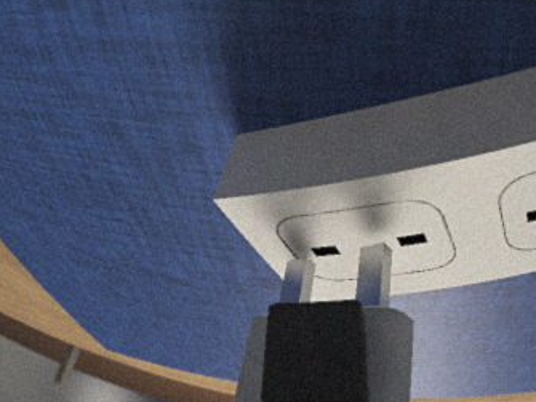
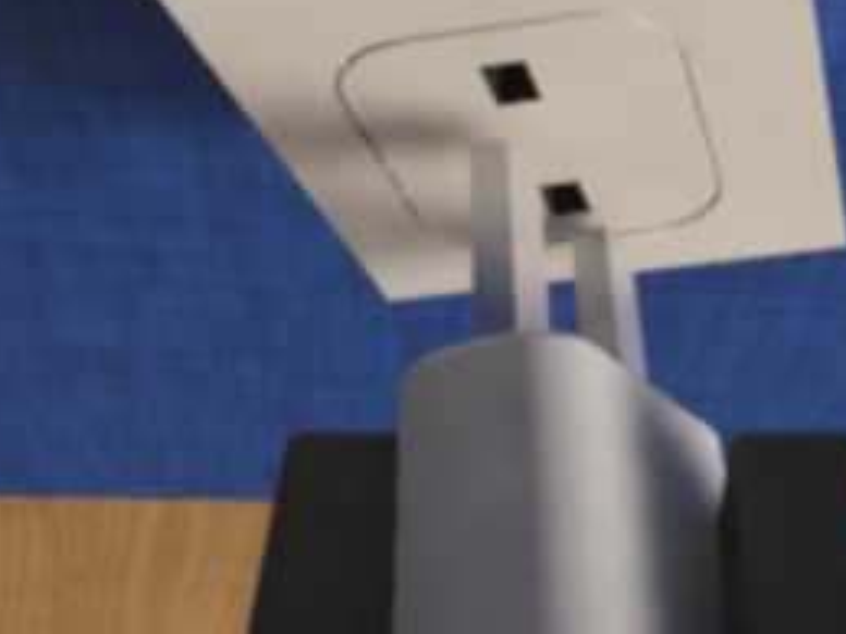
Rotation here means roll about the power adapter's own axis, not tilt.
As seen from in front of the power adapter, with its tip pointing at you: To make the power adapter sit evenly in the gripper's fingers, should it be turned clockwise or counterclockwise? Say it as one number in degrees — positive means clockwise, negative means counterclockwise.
-25
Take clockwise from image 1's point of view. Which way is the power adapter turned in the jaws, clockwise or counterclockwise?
Counterclockwise
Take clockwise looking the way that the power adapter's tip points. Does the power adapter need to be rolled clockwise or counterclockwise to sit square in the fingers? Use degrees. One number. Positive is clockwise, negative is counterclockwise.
25
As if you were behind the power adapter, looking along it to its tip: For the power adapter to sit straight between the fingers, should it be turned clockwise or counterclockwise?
Clockwise
